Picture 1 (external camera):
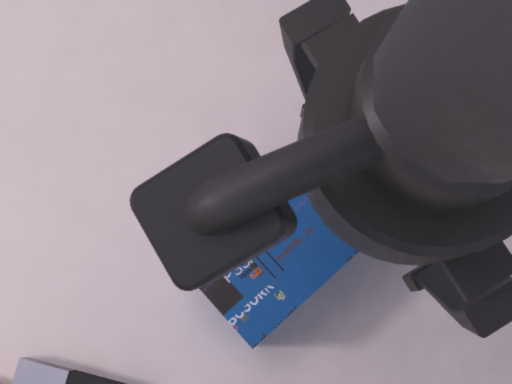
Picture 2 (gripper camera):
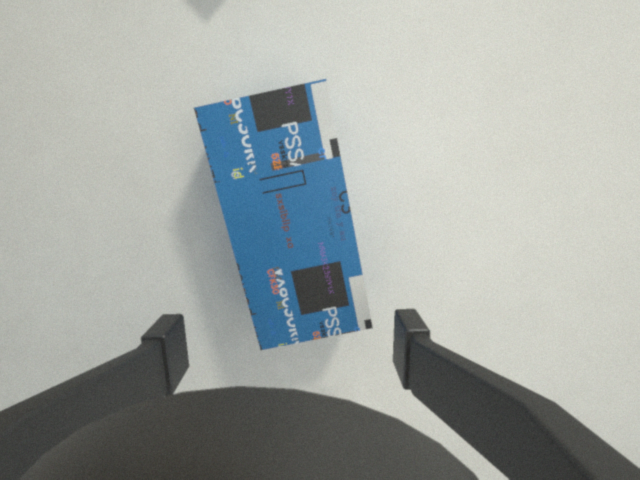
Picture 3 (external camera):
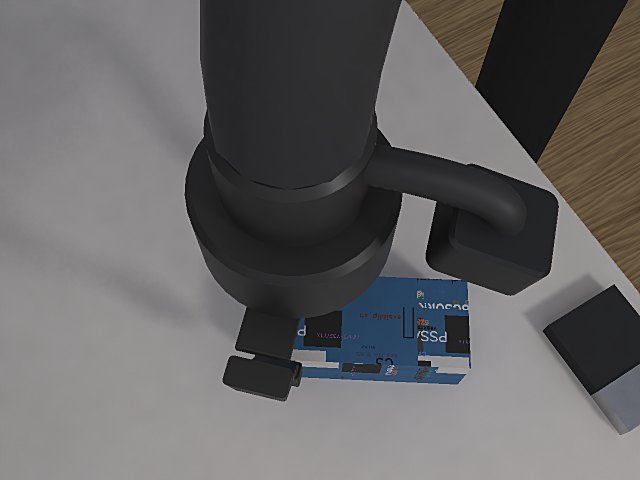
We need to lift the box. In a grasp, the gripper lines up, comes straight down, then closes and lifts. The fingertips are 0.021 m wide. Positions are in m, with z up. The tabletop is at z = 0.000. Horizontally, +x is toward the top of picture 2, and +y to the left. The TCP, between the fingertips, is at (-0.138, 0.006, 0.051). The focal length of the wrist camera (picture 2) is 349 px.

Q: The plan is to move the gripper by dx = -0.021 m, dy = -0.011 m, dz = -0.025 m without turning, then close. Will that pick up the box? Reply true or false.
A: false

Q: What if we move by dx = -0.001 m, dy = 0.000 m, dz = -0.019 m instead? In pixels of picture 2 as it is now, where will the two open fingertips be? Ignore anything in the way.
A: (202, 320) and (383, 316)

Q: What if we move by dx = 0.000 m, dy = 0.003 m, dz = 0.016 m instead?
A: (162, 364) and (394, 358)

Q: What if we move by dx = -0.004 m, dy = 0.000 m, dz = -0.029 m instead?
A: (209, 316) and (378, 312)

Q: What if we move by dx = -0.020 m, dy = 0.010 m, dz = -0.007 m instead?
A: (172, 374) and (363, 370)
